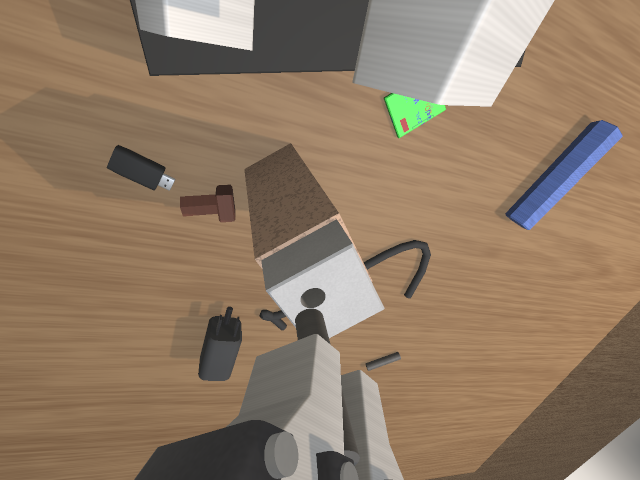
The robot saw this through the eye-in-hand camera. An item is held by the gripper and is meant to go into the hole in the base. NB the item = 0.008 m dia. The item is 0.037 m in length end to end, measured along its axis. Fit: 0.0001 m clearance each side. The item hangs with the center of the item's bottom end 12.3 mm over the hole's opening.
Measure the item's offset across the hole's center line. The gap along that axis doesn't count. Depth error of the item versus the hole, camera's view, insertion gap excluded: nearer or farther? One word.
nearer
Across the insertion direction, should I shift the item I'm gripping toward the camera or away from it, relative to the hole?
I should shift it away from the camera.
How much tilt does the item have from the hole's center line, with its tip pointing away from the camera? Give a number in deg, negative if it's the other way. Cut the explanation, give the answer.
1
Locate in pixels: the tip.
[309, 319]
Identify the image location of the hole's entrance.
[313, 298]
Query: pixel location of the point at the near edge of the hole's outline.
[310, 288]
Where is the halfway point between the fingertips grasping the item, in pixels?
[320, 371]
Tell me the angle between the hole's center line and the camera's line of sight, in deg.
42°
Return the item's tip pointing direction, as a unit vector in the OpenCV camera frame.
[-0.17, -0.51, 0.84]
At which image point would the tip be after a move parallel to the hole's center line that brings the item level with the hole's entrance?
[301, 291]
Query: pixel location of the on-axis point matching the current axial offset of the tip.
[322, 325]
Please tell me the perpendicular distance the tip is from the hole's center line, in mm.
5 mm
